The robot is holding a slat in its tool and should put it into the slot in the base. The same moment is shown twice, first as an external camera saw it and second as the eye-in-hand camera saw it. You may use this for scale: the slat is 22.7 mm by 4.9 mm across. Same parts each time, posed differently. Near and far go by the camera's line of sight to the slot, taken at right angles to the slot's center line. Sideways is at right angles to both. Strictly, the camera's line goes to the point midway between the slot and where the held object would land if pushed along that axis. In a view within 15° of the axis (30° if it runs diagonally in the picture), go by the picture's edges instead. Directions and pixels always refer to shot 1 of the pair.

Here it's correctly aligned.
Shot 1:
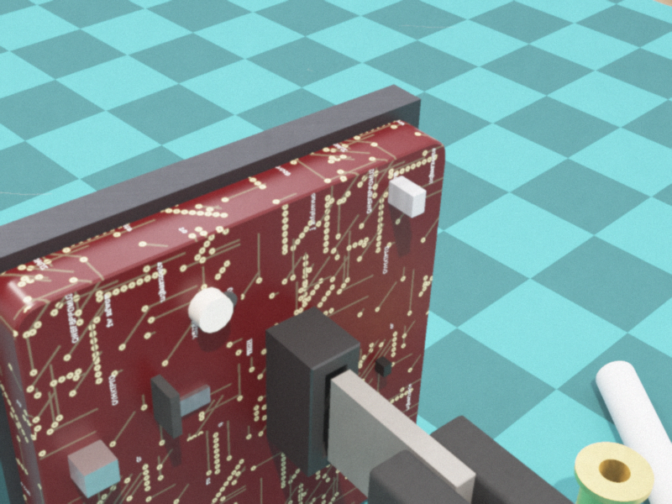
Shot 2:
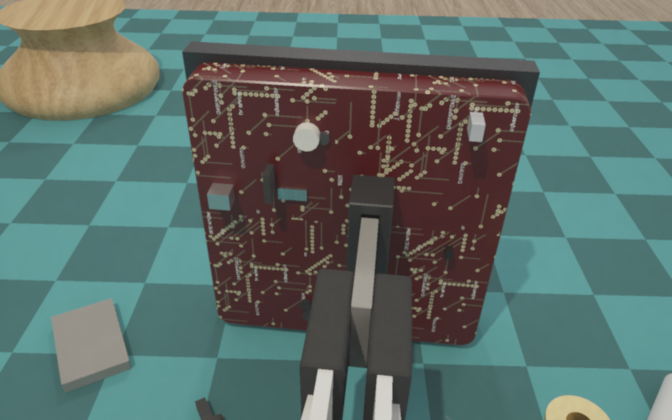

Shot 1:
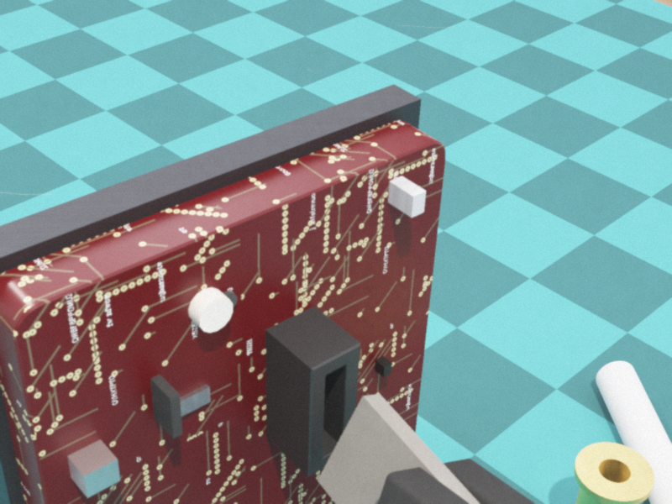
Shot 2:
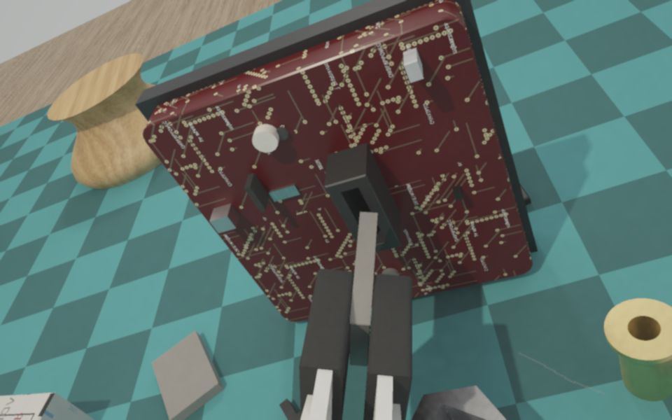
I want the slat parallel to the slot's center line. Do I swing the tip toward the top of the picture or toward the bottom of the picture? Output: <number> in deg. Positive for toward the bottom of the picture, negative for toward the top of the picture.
7

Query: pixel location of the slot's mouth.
[334, 412]

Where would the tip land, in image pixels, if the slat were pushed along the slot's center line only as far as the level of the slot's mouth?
[333, 424]

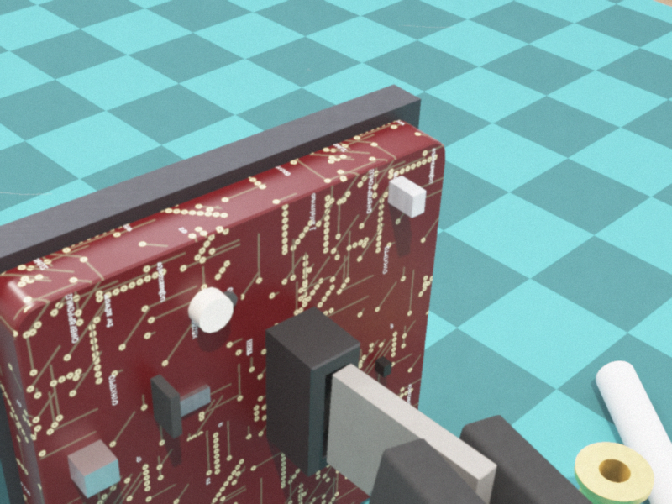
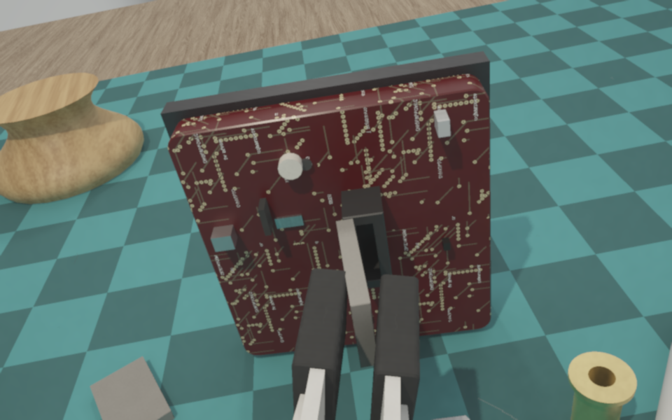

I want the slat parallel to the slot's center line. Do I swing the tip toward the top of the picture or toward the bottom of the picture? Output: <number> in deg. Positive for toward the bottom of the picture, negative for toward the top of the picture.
-4

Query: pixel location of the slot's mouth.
[334, 412]

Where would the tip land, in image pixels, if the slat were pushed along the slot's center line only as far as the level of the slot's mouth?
[314, 393]

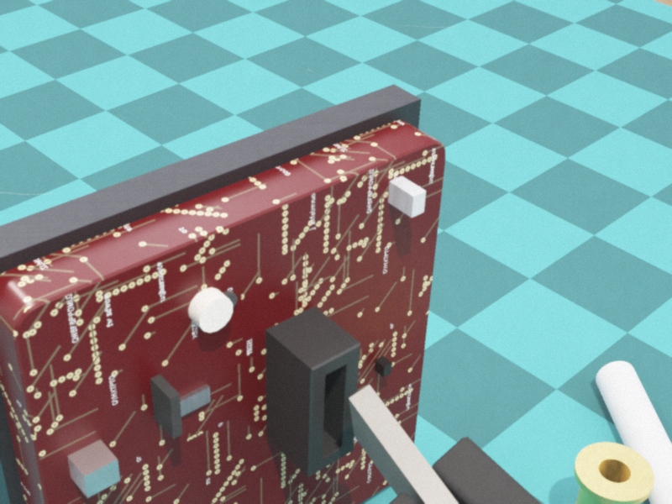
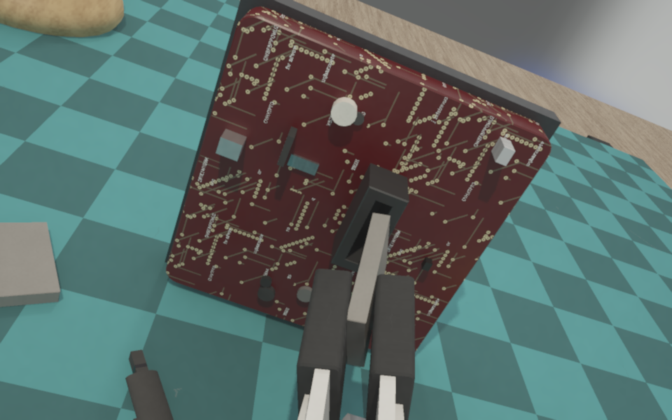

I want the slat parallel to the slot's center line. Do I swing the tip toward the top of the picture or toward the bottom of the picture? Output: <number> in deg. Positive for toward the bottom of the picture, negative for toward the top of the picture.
12

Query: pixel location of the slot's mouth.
[334, 412]

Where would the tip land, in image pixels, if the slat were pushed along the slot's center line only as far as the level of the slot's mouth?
[345, 397]

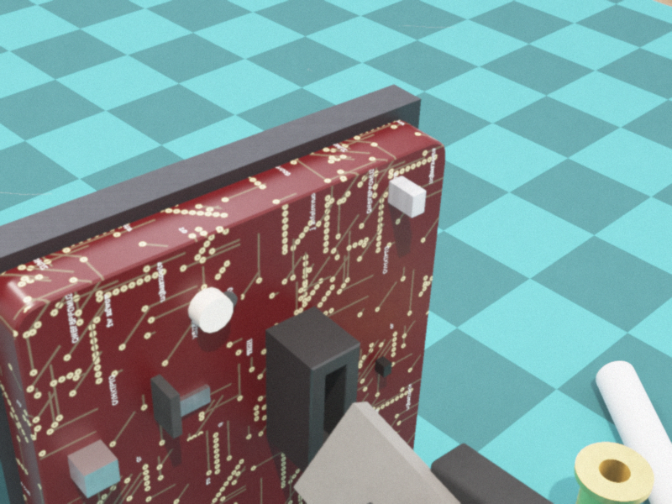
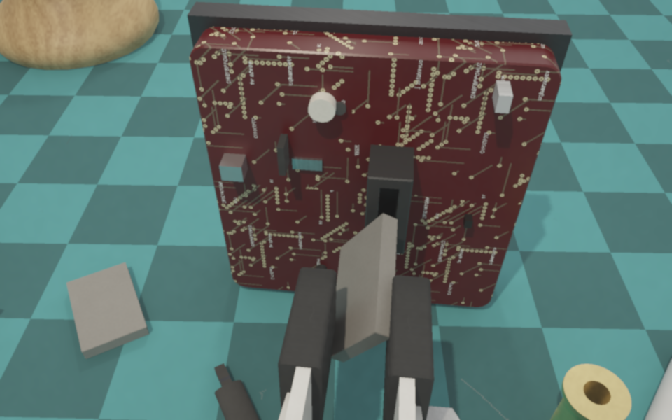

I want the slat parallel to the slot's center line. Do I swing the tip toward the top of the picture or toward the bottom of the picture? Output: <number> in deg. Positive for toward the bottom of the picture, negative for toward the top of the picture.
6

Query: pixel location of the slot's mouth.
[334, 412]

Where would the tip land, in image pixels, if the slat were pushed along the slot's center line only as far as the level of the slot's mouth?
[314, 430]

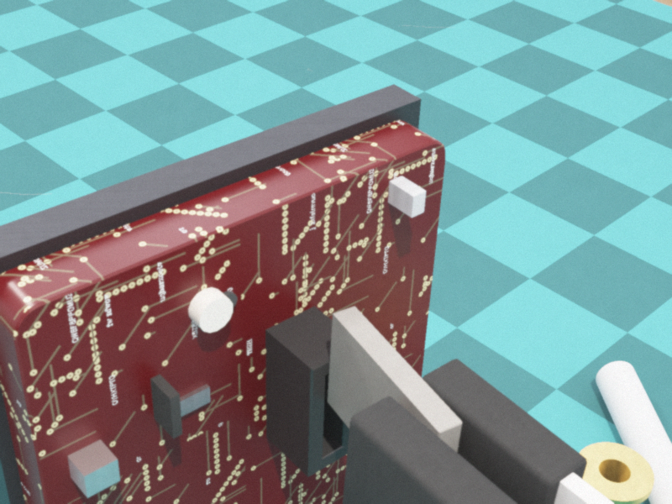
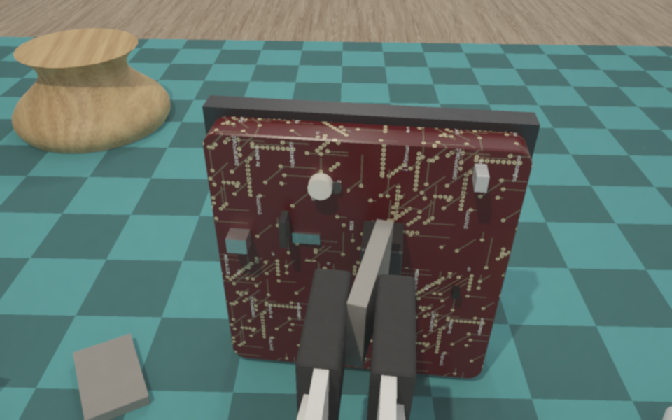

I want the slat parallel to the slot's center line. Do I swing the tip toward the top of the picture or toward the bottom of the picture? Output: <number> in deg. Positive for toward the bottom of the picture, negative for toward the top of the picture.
8

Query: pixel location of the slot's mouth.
[334, 412]

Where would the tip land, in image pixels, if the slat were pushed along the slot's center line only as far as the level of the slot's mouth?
[338, 353]
